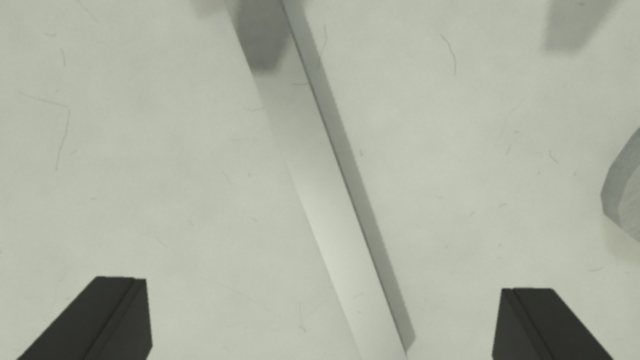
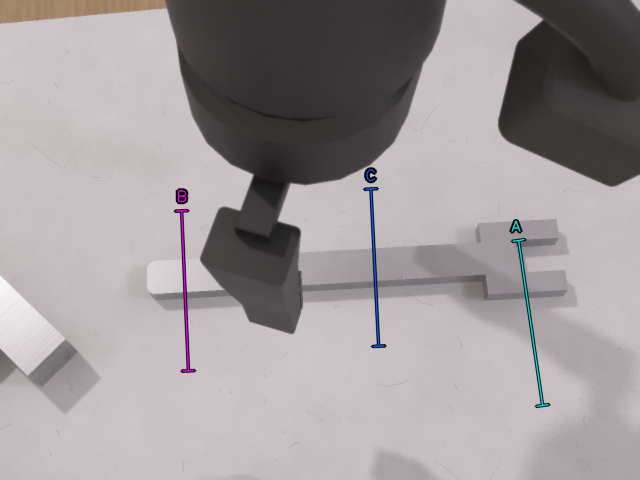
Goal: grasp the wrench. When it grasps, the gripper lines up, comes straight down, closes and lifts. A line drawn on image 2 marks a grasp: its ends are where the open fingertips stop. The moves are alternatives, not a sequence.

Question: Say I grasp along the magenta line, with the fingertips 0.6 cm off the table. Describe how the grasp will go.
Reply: It's held firmly, and lifts cleanly.

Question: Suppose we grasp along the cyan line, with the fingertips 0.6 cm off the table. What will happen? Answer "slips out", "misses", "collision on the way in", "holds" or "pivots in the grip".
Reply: collision on the way in

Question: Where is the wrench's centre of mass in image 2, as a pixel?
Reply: [374, 268]
